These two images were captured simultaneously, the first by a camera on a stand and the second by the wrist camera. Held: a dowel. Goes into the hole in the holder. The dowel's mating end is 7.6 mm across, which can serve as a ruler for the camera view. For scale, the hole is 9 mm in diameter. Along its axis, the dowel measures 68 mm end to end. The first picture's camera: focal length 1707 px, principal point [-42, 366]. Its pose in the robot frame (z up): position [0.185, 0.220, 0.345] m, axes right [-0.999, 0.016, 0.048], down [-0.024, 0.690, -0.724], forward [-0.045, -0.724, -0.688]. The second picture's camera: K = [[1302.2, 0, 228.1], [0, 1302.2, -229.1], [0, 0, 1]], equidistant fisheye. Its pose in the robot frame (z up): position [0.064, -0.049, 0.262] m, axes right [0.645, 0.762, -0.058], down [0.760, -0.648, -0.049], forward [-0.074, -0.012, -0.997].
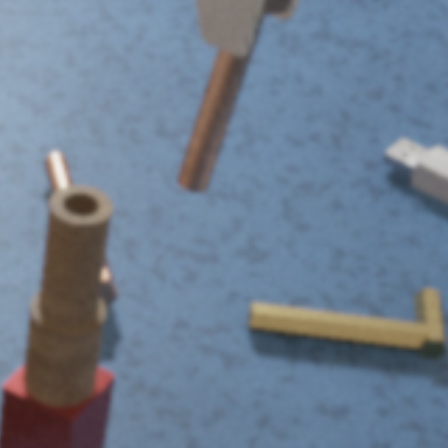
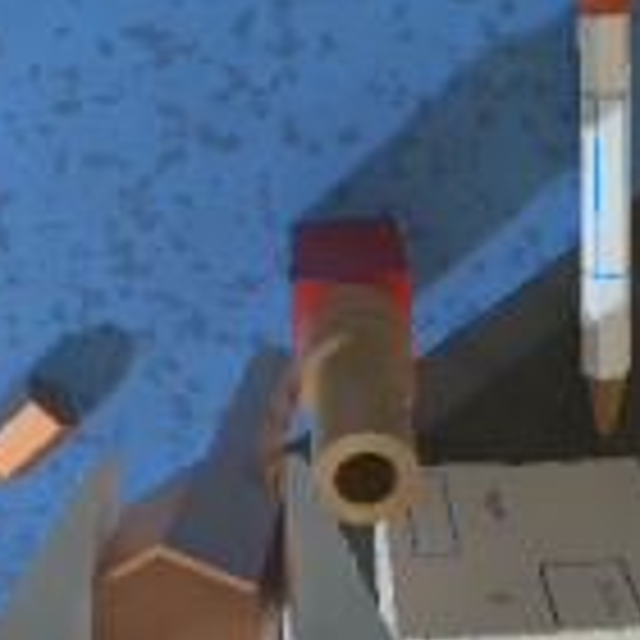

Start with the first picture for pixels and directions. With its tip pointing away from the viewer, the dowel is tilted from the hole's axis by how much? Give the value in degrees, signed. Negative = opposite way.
-2
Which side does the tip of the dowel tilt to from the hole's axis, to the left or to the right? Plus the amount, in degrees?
Left, 7°
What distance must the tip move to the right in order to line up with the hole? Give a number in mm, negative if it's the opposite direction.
-25.1
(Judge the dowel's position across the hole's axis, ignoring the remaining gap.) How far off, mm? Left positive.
-25.1 mm
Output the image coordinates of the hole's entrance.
[81, 204]
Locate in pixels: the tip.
[192, 183]
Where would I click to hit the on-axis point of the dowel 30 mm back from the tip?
[227, 74]
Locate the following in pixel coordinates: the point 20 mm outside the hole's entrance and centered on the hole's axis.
[89, 136]
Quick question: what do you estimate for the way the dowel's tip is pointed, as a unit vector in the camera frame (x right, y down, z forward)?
[-0.17, 0.73, 0.66]
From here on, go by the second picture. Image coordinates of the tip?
[275, 371]
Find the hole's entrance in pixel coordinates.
[366, 479]
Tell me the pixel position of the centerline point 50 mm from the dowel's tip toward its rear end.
[210, 539]
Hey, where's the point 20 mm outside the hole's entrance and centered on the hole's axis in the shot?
[372, 550]
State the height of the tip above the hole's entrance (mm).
10.6 mm
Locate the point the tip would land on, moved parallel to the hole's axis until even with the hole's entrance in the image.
[277, 341]
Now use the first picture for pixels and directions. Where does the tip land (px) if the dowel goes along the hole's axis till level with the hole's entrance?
[186, 219]
